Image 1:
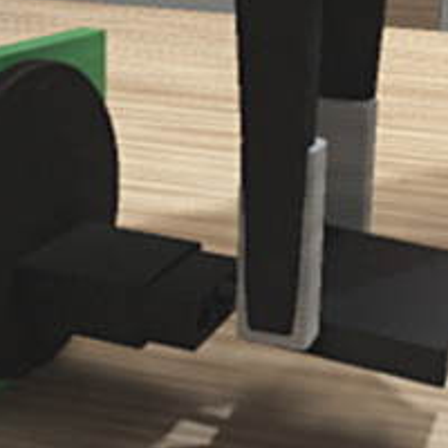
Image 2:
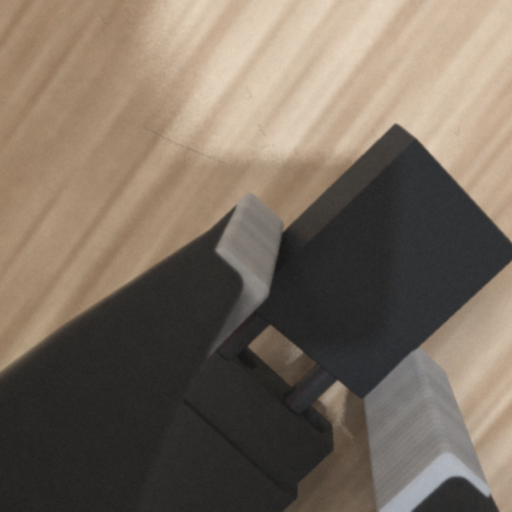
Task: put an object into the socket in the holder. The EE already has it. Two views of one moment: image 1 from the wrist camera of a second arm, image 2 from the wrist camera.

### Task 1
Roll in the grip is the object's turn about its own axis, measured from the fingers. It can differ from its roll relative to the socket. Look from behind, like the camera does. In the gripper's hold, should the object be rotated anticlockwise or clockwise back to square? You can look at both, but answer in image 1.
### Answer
It should be rotated clockwise by 16.9 degrees.
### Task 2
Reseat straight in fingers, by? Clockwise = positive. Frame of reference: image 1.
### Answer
+16.9°
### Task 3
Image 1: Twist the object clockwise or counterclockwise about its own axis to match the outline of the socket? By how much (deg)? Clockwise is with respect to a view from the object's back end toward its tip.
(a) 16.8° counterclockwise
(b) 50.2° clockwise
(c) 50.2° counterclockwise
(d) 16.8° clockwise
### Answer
d
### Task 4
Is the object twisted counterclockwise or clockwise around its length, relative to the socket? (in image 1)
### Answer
counterclockwise
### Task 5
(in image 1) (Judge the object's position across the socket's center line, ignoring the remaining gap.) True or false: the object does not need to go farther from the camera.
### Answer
True
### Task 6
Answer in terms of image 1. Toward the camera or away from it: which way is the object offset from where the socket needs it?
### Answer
Away
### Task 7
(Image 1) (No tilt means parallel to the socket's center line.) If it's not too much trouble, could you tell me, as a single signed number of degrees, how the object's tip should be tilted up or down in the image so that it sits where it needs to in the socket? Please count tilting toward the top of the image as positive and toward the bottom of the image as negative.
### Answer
-2.2°
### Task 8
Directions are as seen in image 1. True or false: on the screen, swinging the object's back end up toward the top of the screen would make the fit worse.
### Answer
False
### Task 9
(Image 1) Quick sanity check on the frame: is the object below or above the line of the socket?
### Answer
Above
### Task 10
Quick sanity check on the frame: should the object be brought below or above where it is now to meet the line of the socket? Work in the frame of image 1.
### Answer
Below
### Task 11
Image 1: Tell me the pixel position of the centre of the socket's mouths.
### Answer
(221, 303)
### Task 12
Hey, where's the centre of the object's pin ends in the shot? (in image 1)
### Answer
(234, 267)
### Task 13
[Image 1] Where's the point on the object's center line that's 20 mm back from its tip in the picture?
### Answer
(315, 285)
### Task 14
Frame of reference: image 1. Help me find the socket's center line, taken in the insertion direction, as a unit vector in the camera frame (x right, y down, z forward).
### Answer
[-0.94, -0.16, 0.31]
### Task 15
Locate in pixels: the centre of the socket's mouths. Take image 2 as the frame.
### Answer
(279, 388)
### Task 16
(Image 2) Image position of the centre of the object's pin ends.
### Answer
(257, 379)
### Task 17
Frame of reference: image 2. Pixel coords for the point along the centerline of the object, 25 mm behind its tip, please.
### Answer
(348, 293)
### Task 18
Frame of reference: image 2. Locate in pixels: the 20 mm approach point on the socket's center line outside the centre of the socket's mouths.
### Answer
(347, 321)
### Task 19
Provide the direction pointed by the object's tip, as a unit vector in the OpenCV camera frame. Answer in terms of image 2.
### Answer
[-0.71, 0.69, 0.10]
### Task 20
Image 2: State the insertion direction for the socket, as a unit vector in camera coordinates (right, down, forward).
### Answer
[-0.70, 0.70, 0.13]
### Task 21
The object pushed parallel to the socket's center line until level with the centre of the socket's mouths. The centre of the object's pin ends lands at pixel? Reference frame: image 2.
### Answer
(255, 381)
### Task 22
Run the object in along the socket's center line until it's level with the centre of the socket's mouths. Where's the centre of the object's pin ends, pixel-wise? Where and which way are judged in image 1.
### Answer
(232, 267)
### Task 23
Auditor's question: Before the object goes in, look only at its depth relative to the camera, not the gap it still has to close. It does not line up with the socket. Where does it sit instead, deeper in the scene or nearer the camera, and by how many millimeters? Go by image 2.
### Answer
Nearer the camera, 8.1 mm
